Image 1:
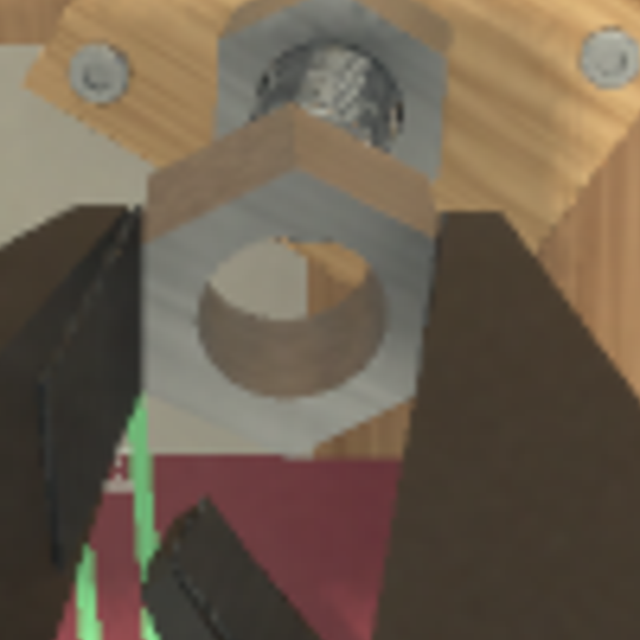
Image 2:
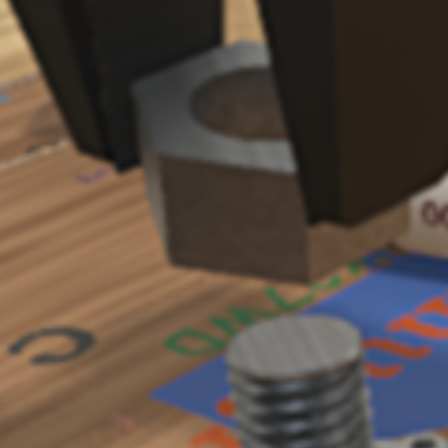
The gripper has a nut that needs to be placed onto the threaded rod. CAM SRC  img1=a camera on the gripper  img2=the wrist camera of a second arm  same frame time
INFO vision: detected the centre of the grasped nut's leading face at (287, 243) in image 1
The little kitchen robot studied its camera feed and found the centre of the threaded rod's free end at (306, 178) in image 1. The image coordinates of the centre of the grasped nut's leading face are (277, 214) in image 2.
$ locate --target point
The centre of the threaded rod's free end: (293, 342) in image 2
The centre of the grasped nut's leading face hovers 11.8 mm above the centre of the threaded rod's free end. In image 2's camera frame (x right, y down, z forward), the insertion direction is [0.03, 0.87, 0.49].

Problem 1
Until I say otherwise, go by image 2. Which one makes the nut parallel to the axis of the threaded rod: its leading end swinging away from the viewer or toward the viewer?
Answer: toward
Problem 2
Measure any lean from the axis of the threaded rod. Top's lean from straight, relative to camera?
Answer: 10° toward the camera.
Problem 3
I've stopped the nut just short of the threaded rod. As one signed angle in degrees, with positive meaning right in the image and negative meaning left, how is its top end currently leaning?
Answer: 3°
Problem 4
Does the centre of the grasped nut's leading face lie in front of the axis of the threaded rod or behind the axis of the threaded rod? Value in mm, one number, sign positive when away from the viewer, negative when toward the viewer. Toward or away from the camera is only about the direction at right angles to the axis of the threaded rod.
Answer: -0.1
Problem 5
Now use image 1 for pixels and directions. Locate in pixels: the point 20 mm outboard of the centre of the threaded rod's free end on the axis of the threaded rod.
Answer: (268, 293)
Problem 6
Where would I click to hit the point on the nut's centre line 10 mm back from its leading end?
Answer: (293, 317)
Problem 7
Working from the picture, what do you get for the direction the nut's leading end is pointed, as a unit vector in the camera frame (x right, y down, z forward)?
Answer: [-0.15, -0.43, 0.89]
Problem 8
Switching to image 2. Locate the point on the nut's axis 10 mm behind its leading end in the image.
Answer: (270, 104)
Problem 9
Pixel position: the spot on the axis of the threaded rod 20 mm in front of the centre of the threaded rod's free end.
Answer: (264, 116)
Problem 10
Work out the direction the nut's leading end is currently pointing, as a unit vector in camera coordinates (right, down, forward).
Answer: [-0.06, 0.77, 0.63]
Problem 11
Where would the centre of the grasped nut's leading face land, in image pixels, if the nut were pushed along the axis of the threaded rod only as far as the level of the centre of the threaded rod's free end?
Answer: (293, 343)
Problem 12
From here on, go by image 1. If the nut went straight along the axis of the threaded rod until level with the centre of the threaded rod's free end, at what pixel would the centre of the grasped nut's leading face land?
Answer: (307, 179)
